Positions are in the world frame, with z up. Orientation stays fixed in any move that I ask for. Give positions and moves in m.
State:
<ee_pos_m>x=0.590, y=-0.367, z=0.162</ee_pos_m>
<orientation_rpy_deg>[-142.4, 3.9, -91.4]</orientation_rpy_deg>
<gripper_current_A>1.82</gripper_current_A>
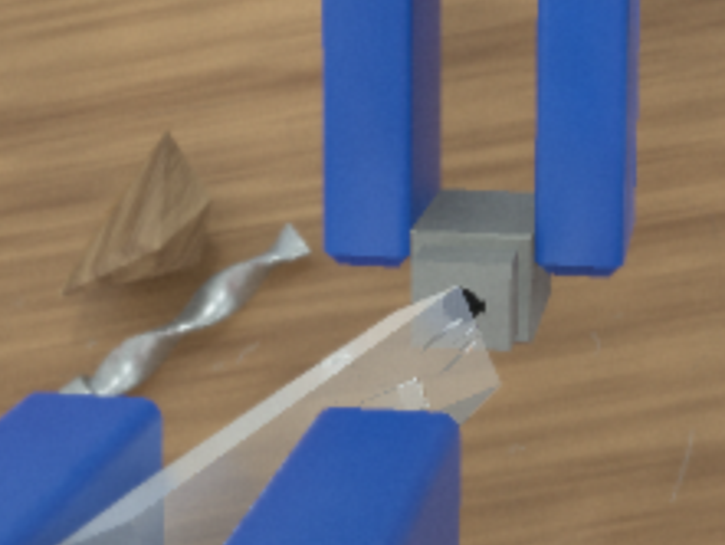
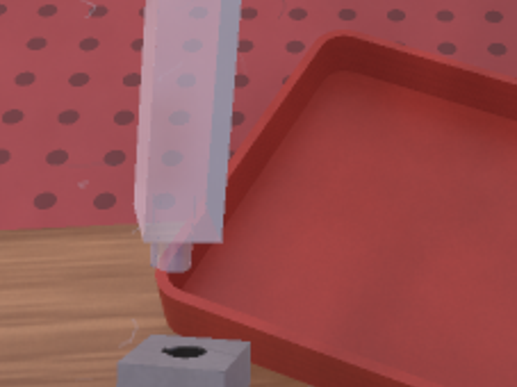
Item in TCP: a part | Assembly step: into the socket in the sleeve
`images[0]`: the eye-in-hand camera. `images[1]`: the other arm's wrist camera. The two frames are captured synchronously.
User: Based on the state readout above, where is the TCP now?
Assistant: x=0.590, y=-0.367, z=0.162
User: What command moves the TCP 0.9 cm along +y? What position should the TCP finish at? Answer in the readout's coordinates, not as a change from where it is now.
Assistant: x=0.590, y=-0.358, z=0.162
